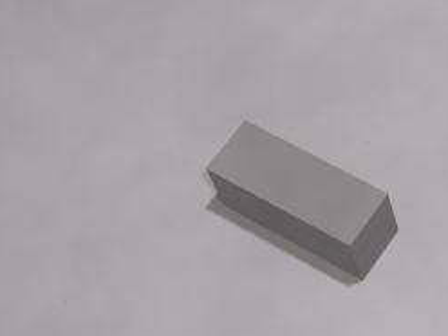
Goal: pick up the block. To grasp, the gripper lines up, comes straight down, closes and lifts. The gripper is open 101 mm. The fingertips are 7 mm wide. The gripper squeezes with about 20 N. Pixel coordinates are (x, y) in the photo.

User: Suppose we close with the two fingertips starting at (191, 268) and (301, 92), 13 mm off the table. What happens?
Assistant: It's held firmly, and lifts cleanly.
